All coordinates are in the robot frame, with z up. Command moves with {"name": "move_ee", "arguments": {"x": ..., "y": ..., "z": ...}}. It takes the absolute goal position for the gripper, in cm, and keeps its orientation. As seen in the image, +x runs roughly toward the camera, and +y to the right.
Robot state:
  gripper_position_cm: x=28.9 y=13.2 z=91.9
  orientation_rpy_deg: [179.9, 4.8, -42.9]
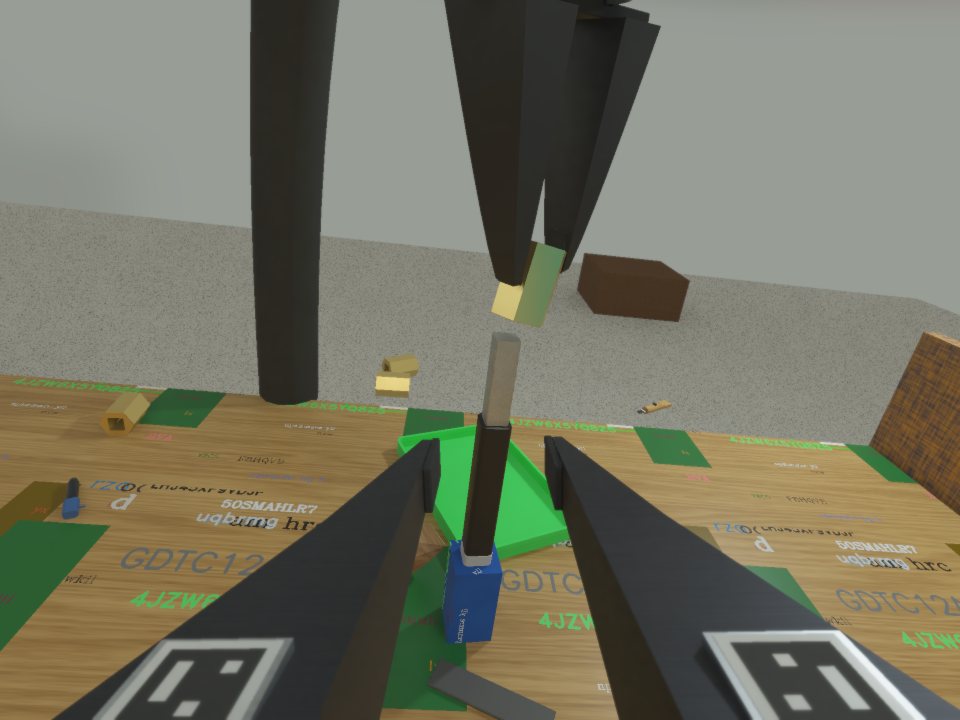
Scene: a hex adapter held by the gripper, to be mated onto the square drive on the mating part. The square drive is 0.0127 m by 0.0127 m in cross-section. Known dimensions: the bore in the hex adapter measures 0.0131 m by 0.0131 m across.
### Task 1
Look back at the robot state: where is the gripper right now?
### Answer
x=28.9 y=13.2 z=91.9

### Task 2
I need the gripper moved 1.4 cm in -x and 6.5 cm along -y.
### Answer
{"name": "move_ee", "arguments": {"x": 27.5, "y": 6.7, "z": 91.9}}
